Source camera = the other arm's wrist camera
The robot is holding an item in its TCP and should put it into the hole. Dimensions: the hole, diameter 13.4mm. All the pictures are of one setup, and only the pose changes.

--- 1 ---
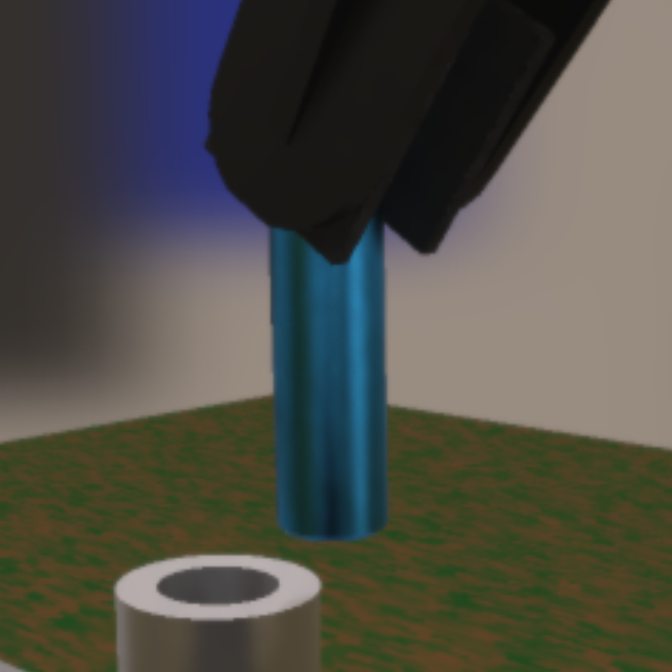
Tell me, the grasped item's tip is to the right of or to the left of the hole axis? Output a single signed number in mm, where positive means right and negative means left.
12
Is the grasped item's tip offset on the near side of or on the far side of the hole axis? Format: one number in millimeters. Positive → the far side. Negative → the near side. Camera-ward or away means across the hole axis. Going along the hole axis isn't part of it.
-2
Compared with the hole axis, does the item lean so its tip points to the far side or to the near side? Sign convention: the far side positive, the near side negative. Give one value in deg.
1
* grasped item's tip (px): [332, 527]
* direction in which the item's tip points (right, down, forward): [0.03, 0.98, 0.19]

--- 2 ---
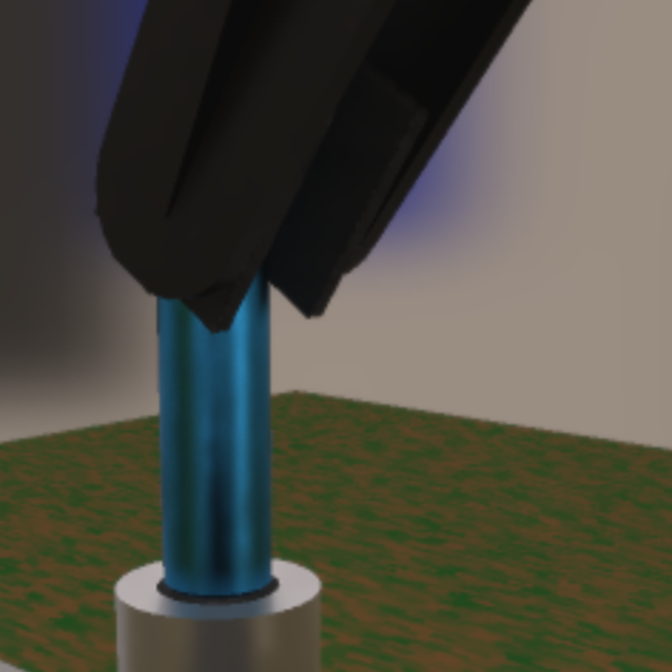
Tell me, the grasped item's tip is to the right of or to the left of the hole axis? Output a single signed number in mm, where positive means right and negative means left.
0
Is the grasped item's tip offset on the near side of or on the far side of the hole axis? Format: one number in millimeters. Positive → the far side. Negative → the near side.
0
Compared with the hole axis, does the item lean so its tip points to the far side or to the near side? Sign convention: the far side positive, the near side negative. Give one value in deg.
0
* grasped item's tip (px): [218, 583]
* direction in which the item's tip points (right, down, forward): [0.01, 0.98, 0.18]

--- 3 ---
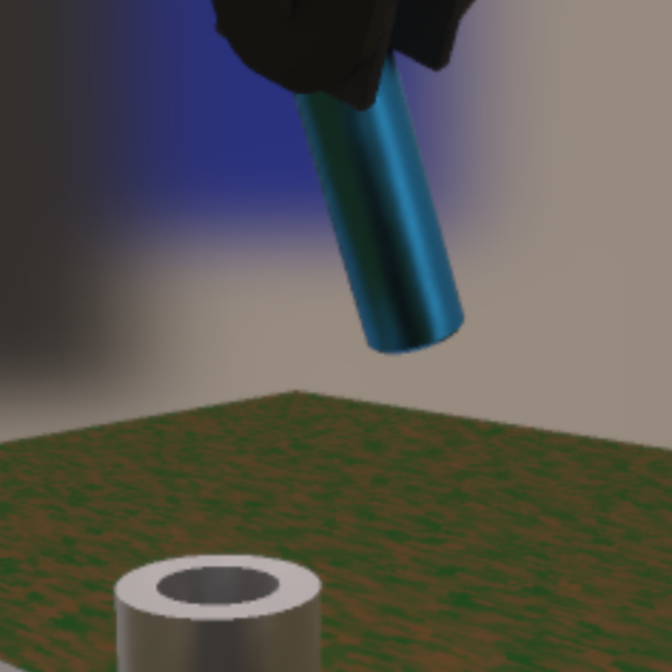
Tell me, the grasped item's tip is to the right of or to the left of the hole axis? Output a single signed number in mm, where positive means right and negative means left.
23
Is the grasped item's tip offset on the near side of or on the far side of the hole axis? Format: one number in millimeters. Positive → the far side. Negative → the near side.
19
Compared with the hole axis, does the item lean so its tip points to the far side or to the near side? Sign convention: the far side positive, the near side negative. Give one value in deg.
11
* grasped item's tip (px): [417, 335]
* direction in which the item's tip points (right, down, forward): [0.29, 0.90, 0.33]

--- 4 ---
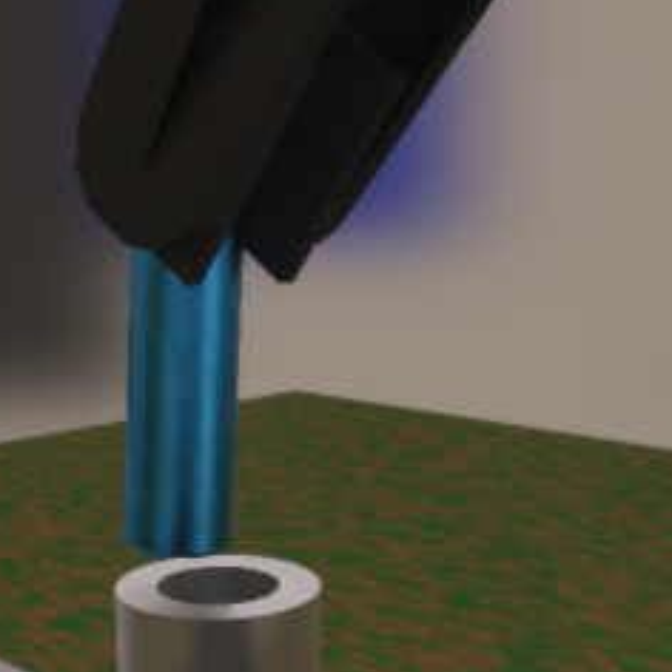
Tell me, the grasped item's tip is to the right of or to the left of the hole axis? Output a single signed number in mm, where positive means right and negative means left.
-4
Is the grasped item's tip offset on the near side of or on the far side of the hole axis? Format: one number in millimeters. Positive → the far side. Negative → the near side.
1
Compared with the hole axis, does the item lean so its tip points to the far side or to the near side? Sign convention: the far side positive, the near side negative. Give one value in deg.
-3
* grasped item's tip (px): [177, 546]
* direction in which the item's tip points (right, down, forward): [-0.04, 0.99, 0.13]

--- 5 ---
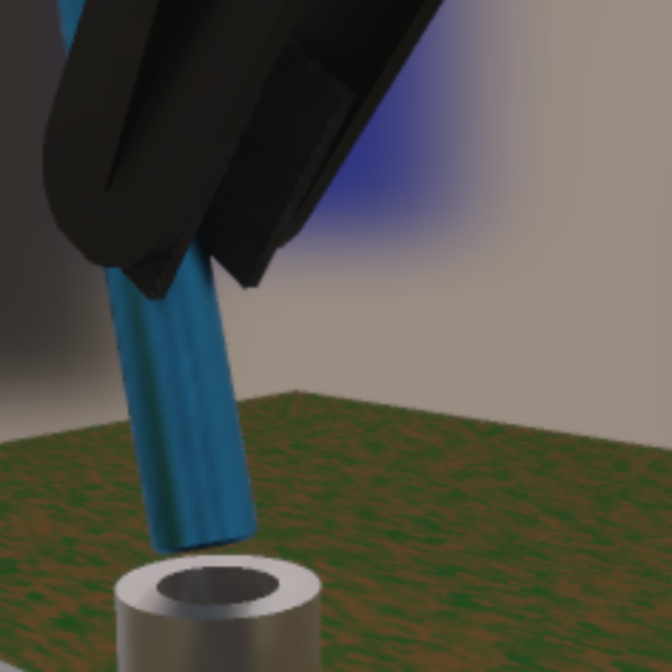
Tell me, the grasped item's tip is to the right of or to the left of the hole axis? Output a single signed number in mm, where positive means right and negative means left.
-1
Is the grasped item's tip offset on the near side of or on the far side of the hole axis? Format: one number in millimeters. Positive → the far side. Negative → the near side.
2
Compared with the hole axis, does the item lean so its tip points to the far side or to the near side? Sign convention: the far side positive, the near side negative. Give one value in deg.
-12
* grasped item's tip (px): [206, 545]
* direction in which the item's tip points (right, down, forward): [0.17, 0.98, -0.02]

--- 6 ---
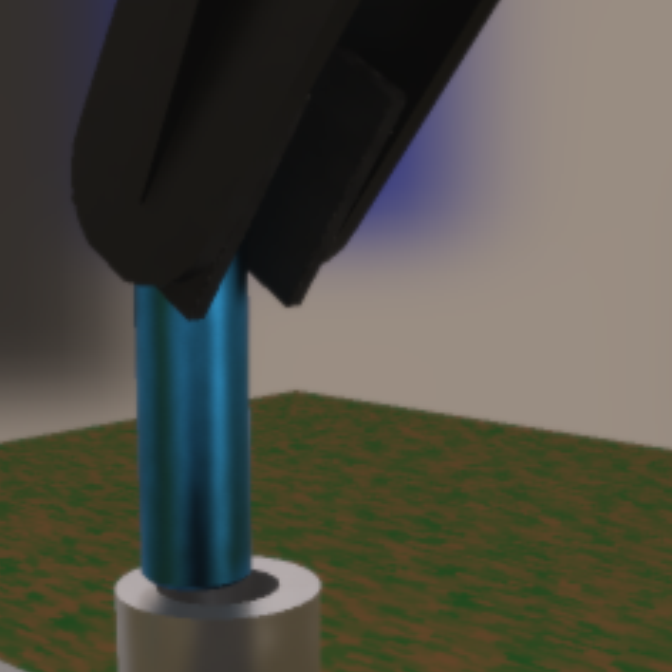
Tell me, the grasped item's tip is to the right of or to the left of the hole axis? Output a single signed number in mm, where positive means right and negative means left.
-2
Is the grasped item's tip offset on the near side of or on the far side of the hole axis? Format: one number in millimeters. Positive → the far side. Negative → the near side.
-1
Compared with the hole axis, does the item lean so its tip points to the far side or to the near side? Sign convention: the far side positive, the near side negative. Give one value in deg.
0
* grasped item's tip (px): [196, 575]
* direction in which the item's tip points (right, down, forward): [0.01, 0.98, 0.18]

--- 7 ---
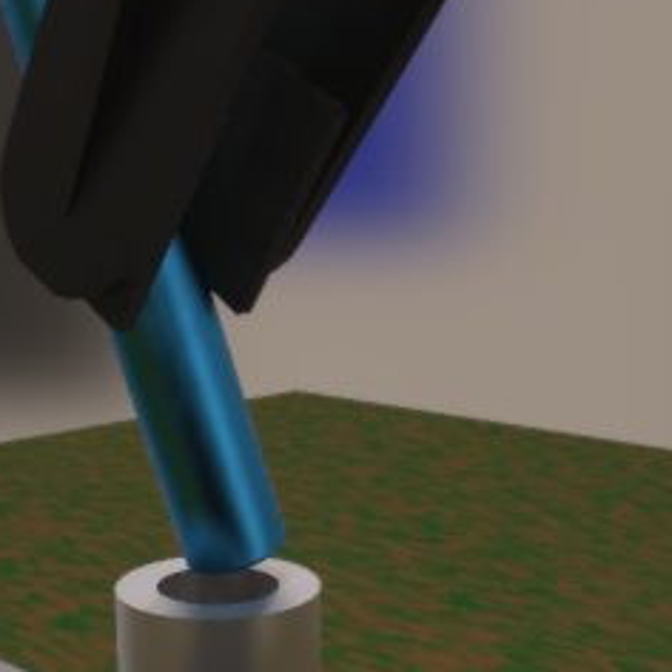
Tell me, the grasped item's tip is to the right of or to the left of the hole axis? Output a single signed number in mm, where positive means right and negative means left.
2
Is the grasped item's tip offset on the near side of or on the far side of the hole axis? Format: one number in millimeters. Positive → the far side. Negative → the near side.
6
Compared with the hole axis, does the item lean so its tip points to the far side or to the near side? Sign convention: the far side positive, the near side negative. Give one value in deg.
4
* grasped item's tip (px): [238, 553]
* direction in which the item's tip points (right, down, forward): [0.29, 0.93, 0.25]

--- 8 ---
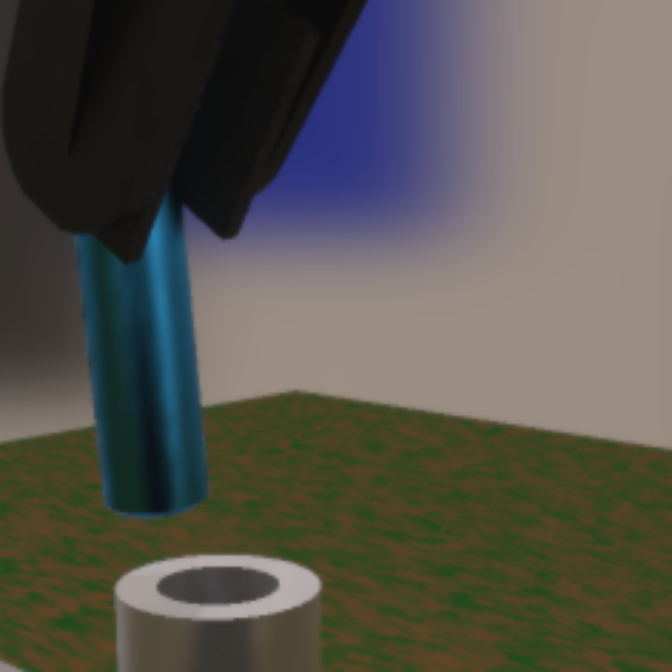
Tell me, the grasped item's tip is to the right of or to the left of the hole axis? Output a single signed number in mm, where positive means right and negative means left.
-7
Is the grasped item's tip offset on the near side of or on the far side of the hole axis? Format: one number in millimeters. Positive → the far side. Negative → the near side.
7
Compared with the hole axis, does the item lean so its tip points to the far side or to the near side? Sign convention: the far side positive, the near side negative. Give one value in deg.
5
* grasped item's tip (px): [157, 500]
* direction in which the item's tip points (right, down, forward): [0.08, 0.96, 0.27]
